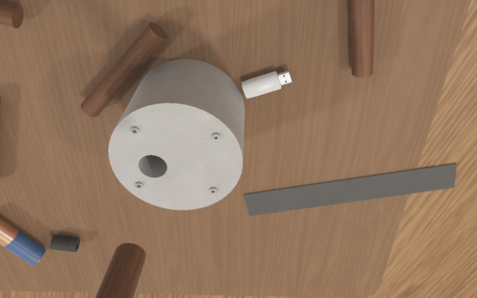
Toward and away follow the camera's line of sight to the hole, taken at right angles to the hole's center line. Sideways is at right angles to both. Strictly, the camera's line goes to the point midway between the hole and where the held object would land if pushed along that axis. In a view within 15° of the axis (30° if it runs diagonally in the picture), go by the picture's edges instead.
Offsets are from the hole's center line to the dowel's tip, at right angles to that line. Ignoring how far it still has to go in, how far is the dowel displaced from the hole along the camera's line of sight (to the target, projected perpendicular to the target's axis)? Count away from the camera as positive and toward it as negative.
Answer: -4 mm
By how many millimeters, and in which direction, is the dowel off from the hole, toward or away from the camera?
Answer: 4 mm toward the camera
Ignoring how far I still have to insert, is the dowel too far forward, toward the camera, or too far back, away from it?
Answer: It's too far forward.
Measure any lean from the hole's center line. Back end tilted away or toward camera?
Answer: toward
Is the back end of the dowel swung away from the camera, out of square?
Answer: No
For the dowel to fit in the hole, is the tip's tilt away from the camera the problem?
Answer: Yes
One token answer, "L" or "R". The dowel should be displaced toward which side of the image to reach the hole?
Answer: L
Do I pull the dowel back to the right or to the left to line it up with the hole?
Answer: left
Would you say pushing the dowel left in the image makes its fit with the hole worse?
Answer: No
